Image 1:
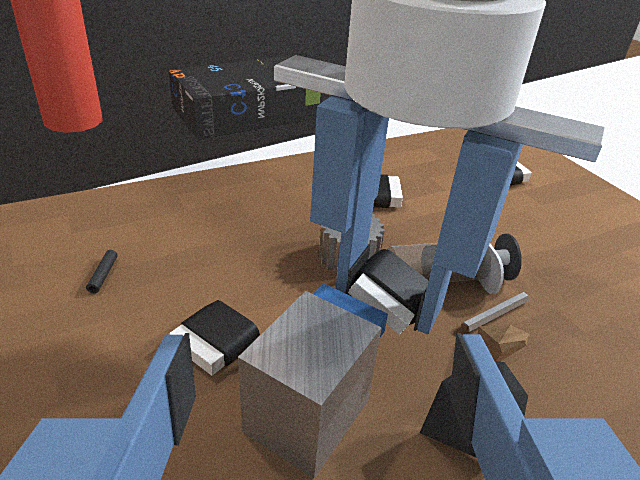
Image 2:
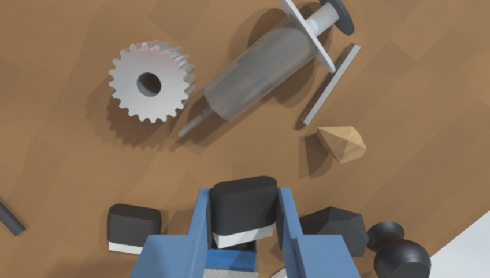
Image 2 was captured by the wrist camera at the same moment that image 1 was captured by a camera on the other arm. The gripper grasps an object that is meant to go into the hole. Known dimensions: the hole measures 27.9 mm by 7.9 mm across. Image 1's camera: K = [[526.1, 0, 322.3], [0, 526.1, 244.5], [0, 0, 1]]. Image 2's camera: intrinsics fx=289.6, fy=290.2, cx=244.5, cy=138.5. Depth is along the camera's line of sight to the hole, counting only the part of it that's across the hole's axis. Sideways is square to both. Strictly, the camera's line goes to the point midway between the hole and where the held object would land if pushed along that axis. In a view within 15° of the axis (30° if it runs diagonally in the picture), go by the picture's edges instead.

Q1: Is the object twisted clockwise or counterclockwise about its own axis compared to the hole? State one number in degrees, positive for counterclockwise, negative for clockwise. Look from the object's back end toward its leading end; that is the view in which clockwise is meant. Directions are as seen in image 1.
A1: 22.2
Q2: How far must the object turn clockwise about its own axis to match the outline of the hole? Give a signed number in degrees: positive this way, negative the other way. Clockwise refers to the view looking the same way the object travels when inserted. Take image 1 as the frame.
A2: 22.2
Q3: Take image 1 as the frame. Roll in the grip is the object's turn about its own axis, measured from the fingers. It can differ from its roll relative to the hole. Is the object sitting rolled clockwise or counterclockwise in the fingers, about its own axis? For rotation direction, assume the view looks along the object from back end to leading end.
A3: Counterclockwise
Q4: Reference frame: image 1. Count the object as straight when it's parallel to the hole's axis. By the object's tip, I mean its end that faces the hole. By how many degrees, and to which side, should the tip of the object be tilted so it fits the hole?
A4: 1.8° to the left
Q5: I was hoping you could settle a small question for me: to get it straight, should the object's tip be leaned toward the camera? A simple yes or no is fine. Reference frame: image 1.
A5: No
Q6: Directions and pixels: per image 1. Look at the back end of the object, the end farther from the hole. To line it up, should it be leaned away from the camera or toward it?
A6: Toward it
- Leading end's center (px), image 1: [377, 308]
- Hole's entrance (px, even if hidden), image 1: [353, 307]
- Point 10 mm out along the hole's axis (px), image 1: [365, 293]
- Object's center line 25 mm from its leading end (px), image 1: [400, 277]
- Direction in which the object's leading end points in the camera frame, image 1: [-0.49, 0.47, -0.73]
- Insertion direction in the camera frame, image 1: [-0.54, 0.49, -0.69]
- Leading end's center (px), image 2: [243, 237]
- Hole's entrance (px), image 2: [225, 242]
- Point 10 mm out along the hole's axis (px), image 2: [226, 225]
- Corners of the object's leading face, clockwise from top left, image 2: [213, 238], [265, 226], [272, 235], [218, 249]
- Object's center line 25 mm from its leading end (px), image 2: [245, 191]
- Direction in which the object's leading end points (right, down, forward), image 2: [-0.04, 0.94, 0.34]
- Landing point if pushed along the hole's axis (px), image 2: [242, 244]
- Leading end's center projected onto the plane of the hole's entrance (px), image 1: [372, 315]
